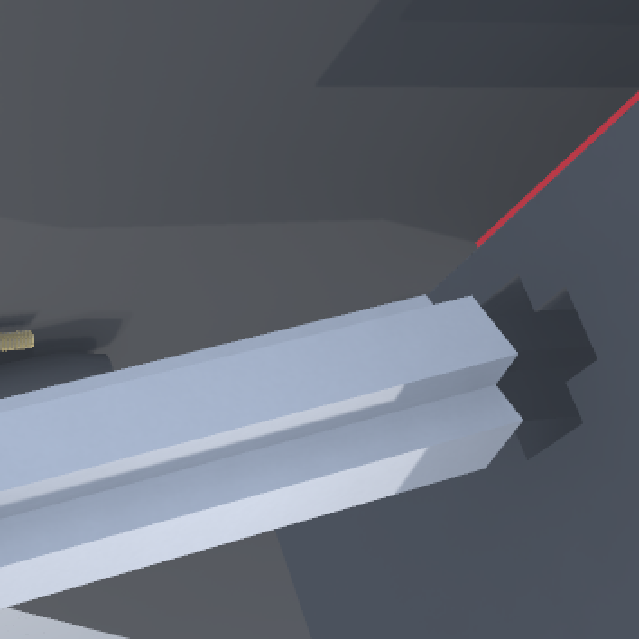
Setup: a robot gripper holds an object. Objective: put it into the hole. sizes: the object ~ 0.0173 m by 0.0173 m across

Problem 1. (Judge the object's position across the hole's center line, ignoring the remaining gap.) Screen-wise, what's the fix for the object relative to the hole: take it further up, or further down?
Take it further up on the screen.

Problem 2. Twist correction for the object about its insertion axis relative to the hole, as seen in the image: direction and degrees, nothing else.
clockwise 11.3°

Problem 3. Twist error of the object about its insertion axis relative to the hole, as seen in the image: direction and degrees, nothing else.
counterclockwise 11.3°

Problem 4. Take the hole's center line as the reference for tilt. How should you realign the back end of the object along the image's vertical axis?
Tilt it up

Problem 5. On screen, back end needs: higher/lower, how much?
Higher, 9.2°

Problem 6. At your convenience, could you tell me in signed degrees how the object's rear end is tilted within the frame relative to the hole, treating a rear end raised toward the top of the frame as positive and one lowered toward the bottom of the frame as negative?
-9.2°
